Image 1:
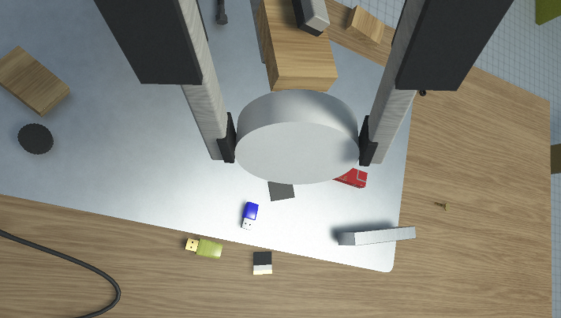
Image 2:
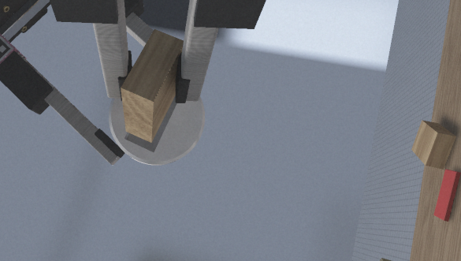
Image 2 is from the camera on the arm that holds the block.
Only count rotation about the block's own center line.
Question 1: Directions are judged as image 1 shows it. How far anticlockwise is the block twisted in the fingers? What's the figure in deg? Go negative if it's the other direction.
+23
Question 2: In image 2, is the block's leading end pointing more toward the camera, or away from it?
away
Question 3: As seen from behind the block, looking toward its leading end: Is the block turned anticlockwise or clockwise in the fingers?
clockwise
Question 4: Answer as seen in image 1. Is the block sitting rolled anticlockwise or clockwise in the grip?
anticlockwise
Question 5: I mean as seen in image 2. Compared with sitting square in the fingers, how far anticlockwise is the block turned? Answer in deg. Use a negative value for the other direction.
-23
